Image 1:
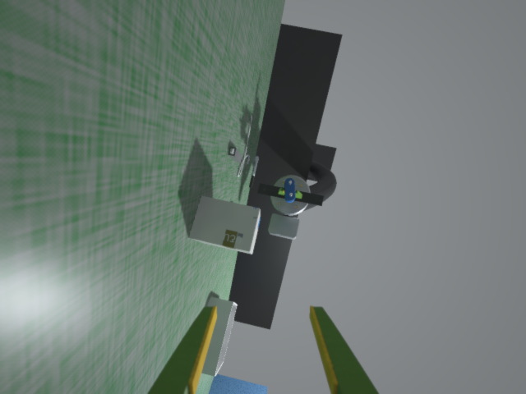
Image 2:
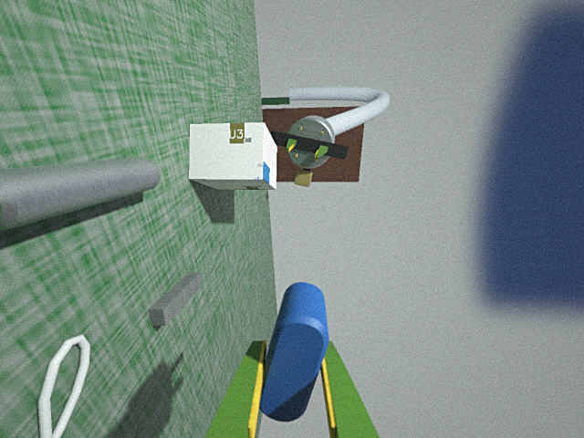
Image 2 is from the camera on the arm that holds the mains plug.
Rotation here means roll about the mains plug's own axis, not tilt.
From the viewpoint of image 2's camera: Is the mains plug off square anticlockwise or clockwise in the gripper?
Clockwise

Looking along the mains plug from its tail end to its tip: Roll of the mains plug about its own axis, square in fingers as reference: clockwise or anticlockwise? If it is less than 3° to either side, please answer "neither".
Clockwise

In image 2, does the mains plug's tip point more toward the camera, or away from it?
Away

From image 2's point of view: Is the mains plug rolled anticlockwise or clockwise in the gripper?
Clockwise

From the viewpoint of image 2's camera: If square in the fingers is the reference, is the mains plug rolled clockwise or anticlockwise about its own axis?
Clockwise
